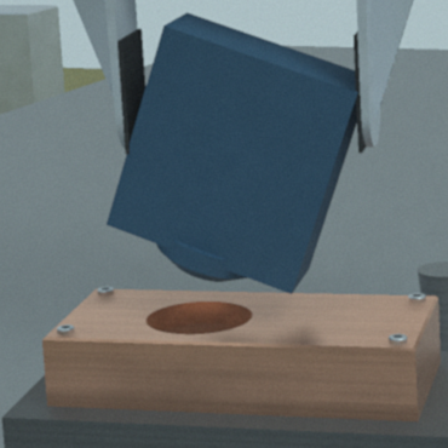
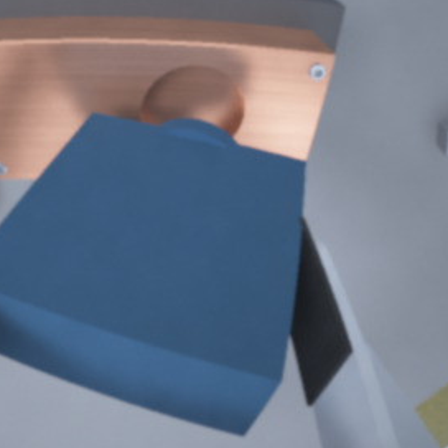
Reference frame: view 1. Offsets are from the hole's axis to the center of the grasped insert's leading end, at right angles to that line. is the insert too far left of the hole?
no

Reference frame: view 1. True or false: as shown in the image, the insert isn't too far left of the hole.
True

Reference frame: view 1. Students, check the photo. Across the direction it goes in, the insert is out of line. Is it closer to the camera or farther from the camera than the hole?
Farther

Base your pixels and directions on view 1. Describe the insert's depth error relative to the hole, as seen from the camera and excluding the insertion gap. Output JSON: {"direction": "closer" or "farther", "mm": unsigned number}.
{"direction": "farther", "mm": 7}

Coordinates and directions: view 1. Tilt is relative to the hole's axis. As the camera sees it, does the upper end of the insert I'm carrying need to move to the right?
No

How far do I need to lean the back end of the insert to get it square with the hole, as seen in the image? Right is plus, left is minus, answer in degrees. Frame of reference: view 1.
-19.4°

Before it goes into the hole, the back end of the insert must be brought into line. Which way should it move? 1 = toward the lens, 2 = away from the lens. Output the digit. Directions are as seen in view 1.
2

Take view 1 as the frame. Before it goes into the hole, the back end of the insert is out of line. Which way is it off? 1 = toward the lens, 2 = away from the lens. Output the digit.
1
